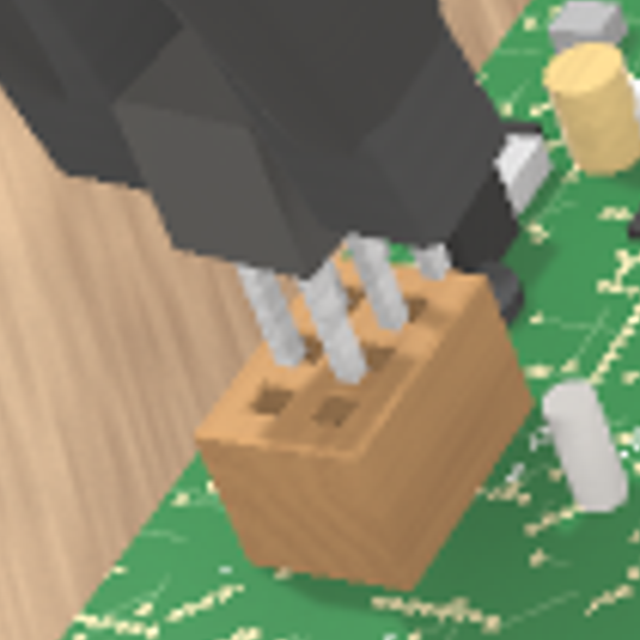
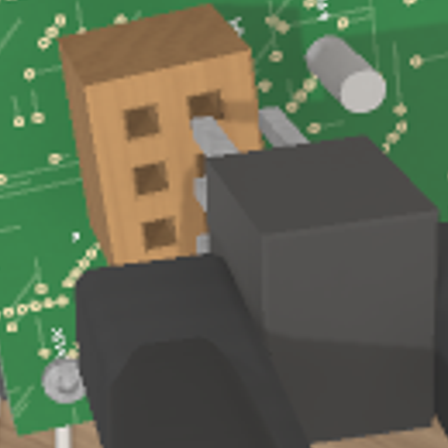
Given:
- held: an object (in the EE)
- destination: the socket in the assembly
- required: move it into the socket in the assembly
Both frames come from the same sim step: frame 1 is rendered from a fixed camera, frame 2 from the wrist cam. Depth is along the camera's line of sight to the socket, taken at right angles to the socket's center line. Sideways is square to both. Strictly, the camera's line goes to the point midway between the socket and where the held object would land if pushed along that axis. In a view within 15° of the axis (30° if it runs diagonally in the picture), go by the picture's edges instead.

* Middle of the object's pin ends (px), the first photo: [364, 314]
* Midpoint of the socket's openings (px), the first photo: [339, 350]
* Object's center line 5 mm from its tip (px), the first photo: [342, 260]
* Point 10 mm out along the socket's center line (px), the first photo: [293, 240]
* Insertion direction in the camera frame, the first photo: [0.22, 0.78, 0.58]
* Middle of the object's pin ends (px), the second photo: [236, 181]
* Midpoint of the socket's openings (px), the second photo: [184, 173]
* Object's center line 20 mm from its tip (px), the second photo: [326, 303]
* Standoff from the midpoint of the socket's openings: 3.7 mm
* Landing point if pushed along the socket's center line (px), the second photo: [223, 162]
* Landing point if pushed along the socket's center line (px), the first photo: [380, 354]
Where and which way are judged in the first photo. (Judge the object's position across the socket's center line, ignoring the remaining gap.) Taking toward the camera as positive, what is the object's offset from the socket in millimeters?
2.1 mm
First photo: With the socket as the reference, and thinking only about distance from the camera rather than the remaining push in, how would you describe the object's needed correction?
Further from the camera
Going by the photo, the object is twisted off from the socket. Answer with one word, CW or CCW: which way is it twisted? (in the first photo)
CW
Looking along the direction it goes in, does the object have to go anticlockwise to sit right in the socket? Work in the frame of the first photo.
Yes
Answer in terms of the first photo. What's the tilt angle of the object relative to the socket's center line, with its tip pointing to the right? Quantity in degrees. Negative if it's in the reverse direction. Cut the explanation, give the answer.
0
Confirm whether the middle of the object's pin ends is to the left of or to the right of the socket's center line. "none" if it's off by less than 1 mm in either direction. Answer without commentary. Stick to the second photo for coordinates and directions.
Right
